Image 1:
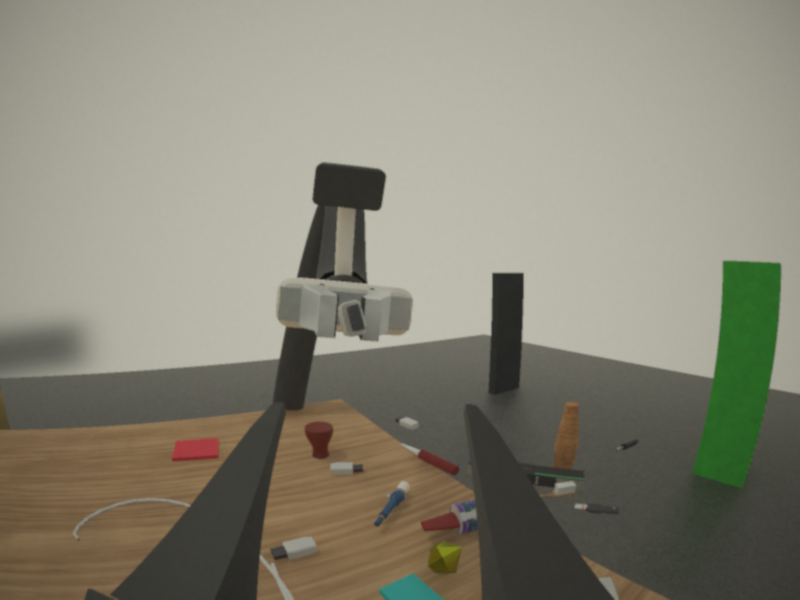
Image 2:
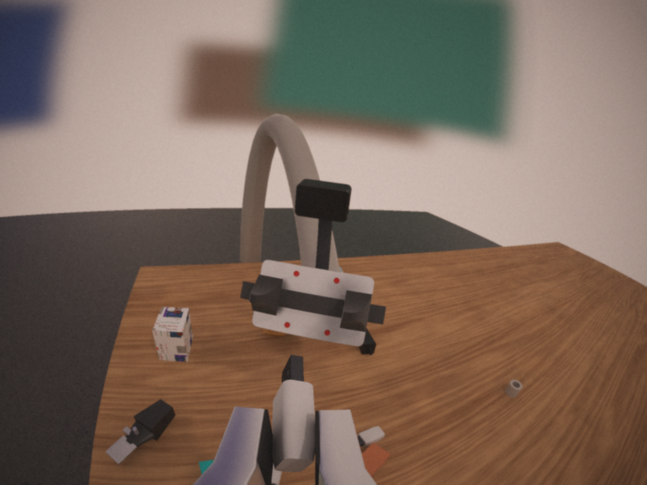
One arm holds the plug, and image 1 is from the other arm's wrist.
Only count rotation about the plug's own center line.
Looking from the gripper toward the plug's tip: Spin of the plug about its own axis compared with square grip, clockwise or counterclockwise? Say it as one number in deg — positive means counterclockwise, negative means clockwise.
-19

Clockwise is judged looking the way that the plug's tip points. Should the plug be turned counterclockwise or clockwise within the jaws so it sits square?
Counterclockwise

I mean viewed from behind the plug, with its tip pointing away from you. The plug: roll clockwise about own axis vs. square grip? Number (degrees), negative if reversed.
19

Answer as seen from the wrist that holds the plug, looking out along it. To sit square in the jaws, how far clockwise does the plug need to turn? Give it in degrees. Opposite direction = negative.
-19
